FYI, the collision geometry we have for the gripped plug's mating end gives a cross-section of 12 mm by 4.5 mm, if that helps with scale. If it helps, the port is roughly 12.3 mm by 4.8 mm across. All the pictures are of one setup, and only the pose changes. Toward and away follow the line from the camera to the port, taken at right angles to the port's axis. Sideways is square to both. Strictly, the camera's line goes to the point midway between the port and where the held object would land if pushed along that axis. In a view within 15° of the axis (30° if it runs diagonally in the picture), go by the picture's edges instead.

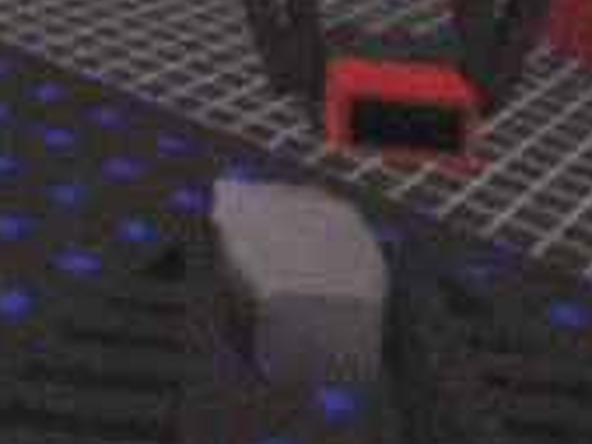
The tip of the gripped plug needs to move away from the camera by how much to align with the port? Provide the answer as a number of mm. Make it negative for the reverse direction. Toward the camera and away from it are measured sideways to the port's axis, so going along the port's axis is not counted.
-2.6
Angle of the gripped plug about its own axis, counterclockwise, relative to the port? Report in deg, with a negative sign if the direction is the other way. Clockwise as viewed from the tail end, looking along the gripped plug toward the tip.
0
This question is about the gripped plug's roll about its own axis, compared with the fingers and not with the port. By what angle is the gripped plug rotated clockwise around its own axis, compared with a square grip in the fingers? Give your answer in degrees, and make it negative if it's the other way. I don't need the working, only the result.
0
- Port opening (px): [405, 126]

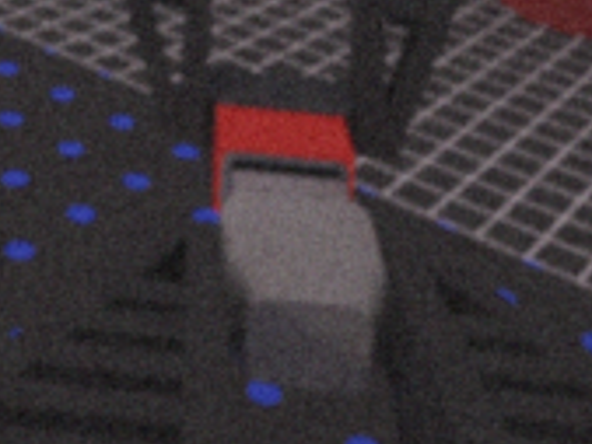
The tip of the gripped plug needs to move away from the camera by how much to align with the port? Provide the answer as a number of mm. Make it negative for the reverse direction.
0.0
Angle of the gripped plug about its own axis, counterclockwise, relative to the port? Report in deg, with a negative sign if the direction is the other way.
0
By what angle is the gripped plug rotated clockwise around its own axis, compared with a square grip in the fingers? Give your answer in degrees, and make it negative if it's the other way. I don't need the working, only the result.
0
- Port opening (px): [284, 185]

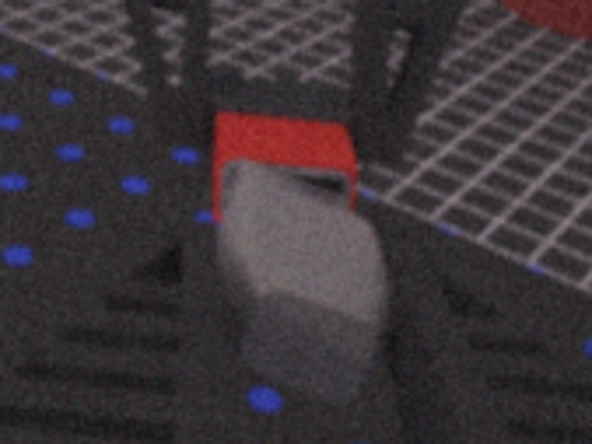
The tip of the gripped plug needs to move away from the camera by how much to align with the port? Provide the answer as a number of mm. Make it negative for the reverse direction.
0.0
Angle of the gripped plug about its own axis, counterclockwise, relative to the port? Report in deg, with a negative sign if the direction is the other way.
-15
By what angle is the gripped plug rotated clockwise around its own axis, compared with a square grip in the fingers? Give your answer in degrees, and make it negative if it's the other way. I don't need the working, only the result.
15
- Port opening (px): [285, 195]

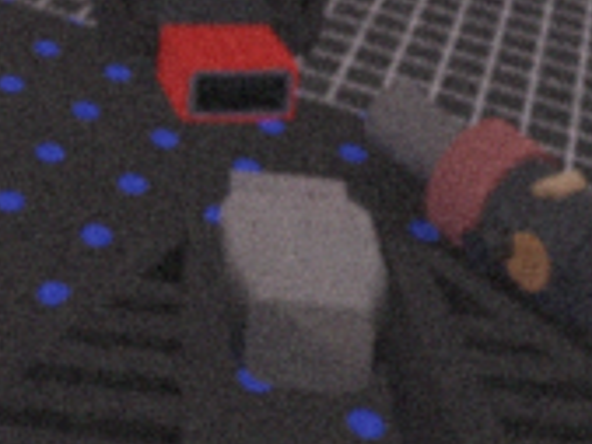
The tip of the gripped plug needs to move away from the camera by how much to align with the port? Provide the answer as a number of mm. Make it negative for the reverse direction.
2.6
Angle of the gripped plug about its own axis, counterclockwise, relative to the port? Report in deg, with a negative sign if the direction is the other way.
0
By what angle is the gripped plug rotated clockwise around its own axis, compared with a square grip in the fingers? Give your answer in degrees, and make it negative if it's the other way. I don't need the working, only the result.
0
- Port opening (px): [240, 93]

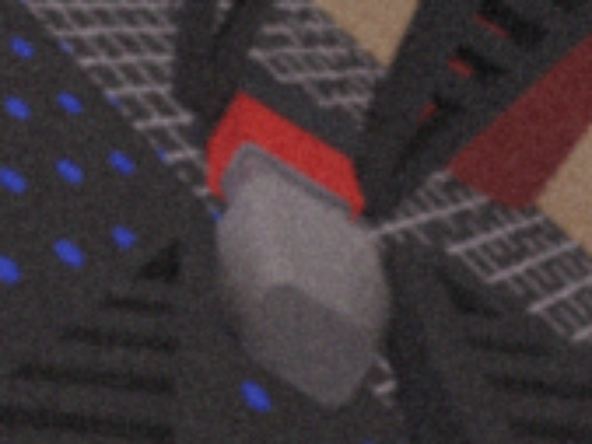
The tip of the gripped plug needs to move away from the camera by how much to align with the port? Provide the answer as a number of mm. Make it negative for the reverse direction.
0.1
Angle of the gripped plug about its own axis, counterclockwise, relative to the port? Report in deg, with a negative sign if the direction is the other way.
0
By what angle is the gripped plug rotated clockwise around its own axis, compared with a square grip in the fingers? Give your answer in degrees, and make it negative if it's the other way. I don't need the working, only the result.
27
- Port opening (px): [285, 197]
